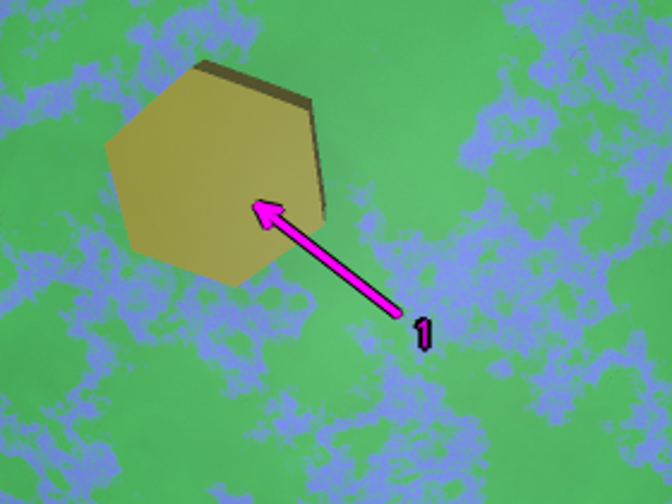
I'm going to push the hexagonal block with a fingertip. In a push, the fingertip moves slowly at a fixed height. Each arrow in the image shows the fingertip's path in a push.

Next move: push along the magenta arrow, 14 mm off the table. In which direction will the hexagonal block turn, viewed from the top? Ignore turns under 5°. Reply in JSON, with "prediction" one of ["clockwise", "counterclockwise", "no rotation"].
{"prediction": "no rotation"}
